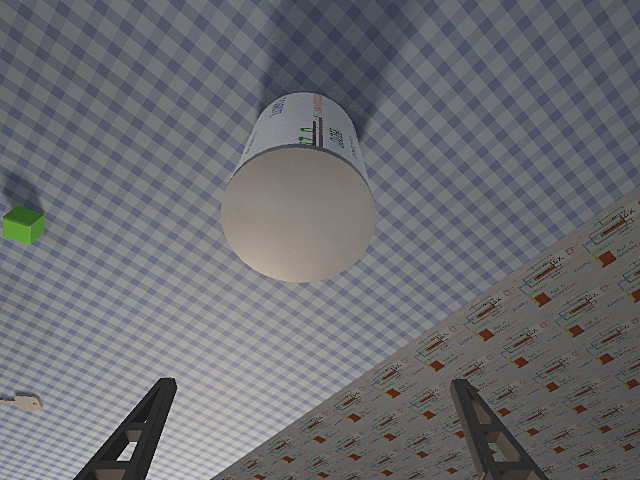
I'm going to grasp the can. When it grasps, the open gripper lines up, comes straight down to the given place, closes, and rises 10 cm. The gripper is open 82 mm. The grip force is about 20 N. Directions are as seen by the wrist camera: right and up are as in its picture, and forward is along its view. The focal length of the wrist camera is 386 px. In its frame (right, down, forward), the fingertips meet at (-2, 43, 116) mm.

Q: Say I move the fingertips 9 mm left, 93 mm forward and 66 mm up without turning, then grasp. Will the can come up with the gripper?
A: Yes.
